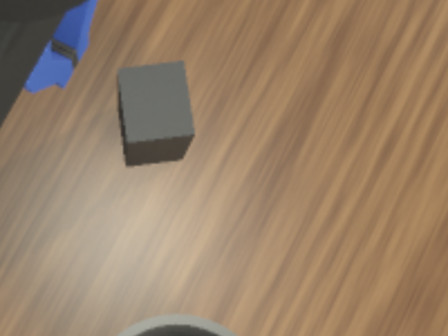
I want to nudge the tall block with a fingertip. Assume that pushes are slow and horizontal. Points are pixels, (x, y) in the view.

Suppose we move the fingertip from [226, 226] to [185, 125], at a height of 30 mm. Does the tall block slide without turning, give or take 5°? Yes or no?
No
